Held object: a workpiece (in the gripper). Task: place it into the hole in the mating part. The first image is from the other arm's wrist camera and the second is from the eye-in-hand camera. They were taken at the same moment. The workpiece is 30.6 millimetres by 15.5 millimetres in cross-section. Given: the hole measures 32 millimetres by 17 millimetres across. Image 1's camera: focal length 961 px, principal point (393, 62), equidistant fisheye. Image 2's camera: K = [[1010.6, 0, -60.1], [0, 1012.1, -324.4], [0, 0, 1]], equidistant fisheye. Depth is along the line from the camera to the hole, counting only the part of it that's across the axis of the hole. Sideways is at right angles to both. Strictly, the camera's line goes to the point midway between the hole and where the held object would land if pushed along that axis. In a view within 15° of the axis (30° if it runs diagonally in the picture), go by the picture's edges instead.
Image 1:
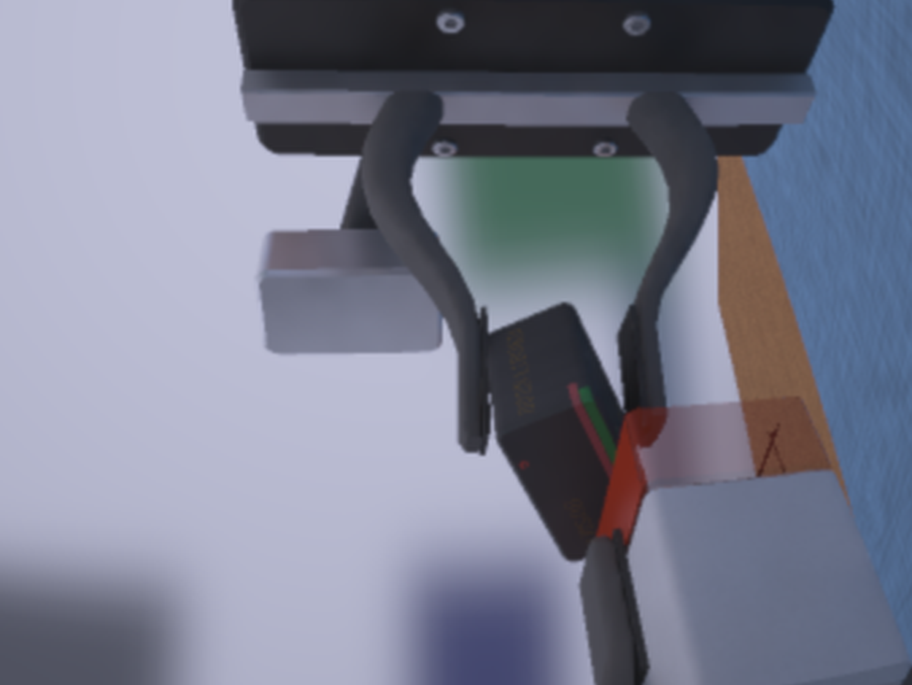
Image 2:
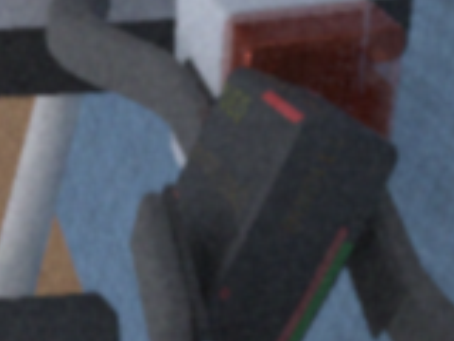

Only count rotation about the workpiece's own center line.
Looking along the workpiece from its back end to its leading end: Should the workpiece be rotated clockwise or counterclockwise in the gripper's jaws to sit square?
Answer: Counterclockwise

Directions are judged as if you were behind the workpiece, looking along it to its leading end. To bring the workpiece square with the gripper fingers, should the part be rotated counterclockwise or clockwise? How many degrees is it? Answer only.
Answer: Counterclockwise, 26°

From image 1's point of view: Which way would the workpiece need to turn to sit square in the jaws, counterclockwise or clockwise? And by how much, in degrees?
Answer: Clockwise, 26°

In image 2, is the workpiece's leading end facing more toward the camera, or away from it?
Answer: Away

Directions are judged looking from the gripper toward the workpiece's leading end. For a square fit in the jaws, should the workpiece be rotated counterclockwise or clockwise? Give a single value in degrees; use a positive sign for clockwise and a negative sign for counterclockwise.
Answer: -26
